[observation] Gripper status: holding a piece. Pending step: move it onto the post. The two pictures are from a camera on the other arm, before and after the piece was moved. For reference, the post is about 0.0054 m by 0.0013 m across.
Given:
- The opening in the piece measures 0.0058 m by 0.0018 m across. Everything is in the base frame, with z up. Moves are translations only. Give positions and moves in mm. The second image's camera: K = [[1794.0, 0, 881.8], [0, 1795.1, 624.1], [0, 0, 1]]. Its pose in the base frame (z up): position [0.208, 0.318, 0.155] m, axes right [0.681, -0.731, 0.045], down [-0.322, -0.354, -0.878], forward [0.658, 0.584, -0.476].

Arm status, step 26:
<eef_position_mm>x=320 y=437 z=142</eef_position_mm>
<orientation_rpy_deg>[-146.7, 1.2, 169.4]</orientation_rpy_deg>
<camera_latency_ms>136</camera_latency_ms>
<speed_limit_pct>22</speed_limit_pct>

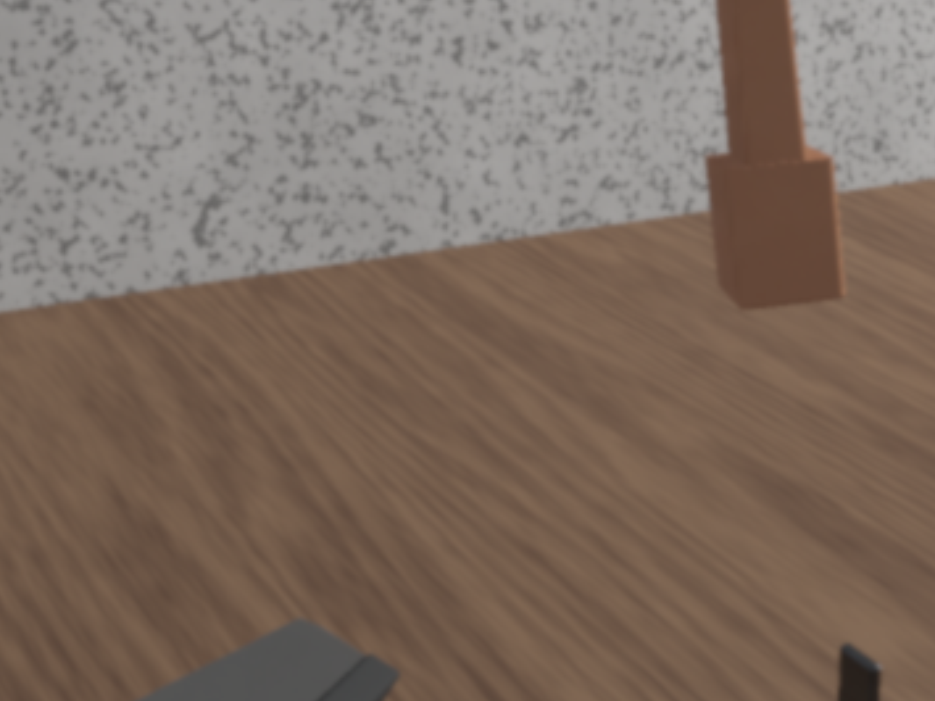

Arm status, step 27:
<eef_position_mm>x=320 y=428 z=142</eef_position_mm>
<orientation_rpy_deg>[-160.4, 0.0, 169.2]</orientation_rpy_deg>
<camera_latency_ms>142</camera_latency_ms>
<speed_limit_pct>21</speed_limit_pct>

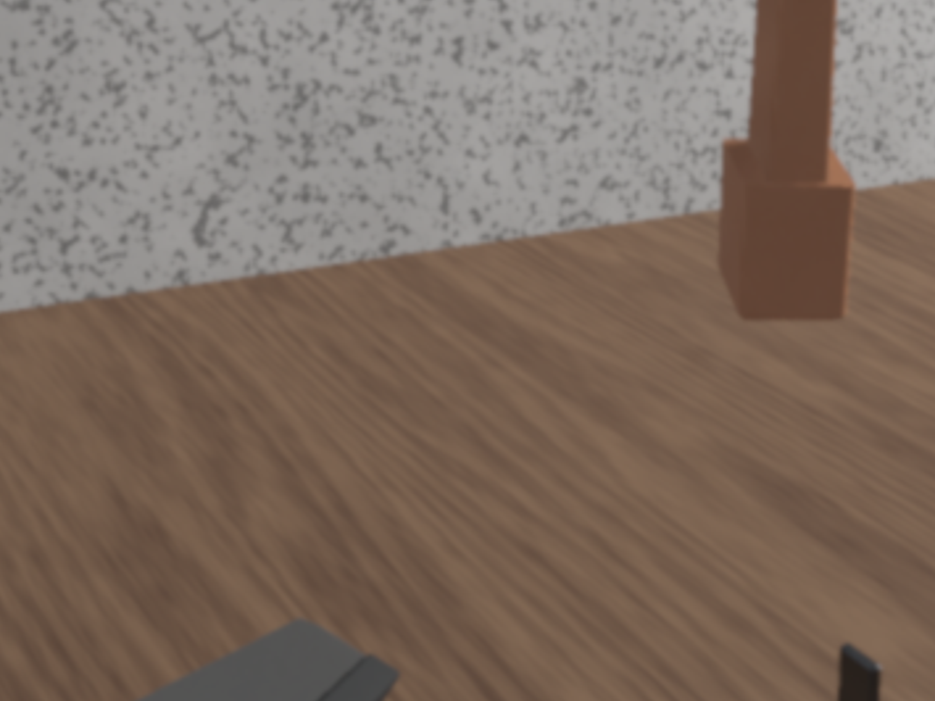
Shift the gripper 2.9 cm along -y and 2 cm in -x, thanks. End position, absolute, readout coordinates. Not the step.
x=300 y=399 z=142
